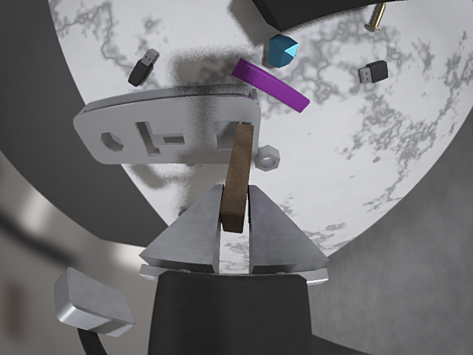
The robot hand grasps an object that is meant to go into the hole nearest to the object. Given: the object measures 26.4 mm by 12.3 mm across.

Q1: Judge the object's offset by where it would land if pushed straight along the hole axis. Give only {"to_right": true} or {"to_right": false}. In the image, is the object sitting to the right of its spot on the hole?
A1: {"to_right": true}
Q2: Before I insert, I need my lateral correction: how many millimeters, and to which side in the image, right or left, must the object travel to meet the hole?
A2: 14.6 mm, left
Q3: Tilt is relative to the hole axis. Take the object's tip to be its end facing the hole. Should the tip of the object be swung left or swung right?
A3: It should be swung left.
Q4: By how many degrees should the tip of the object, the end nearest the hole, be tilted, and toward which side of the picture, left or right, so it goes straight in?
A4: 6° to the left
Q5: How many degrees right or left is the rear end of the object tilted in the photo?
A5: 6° left.
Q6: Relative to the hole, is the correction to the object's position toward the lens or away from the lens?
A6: Away from the lens
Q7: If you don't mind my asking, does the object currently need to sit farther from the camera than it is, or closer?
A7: farther
